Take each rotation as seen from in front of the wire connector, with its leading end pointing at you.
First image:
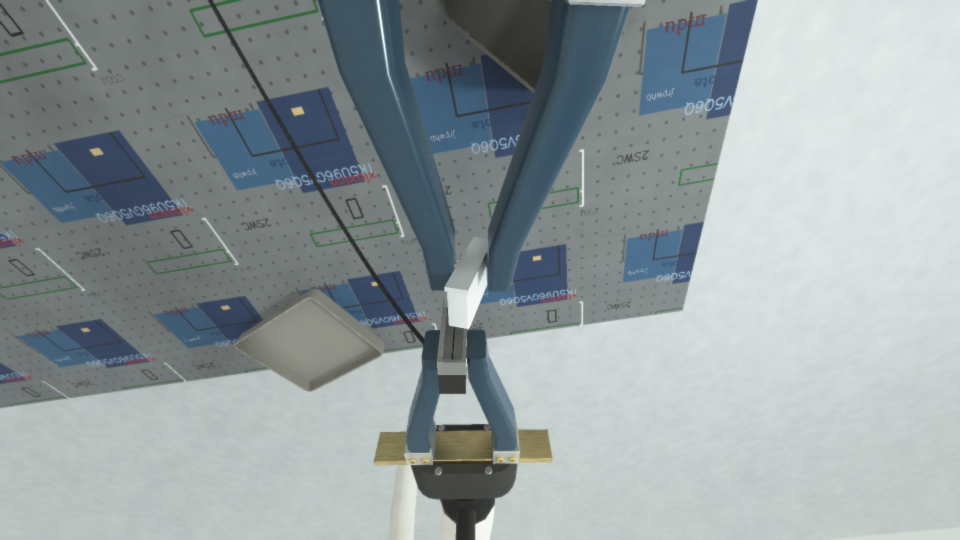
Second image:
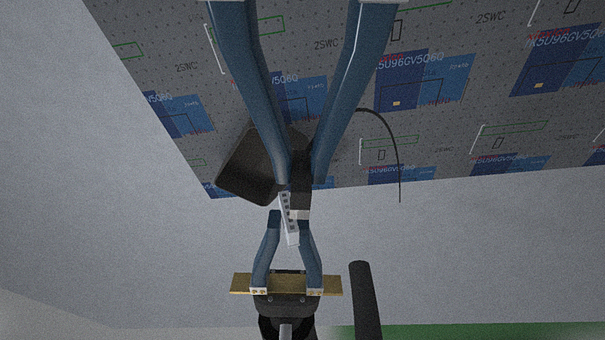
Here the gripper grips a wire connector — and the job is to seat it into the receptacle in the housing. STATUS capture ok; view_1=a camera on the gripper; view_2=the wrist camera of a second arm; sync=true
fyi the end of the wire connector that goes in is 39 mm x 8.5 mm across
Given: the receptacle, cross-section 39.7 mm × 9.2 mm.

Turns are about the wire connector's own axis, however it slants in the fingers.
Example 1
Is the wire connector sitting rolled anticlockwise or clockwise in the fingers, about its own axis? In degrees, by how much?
Anticlockwise, 15.1°

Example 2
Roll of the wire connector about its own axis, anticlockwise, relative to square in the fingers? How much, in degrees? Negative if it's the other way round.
+15.1

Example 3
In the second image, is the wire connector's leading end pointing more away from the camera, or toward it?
Toward
